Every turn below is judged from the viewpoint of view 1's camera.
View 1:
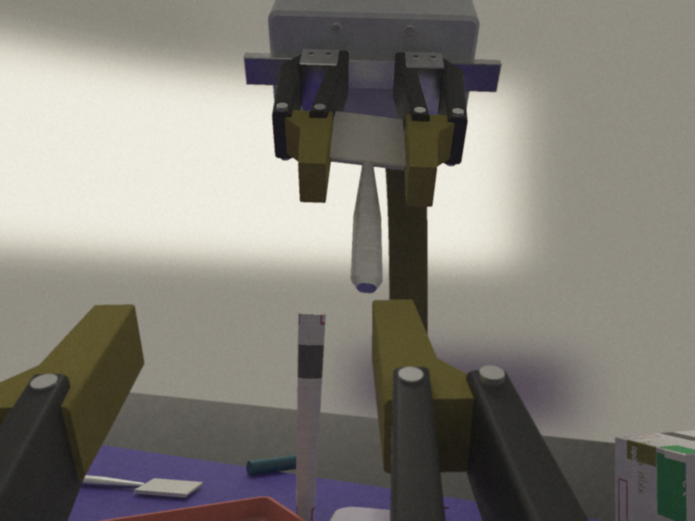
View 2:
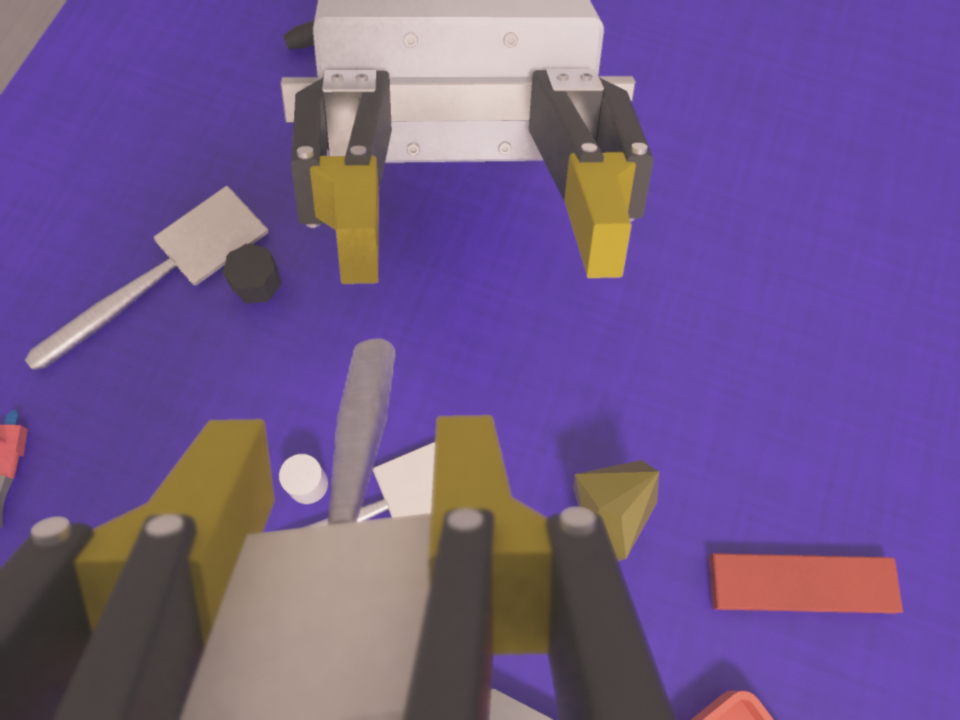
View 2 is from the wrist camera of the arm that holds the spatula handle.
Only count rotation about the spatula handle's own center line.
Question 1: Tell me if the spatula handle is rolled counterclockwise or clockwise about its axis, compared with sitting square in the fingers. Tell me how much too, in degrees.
Clockwise, 6 degrees
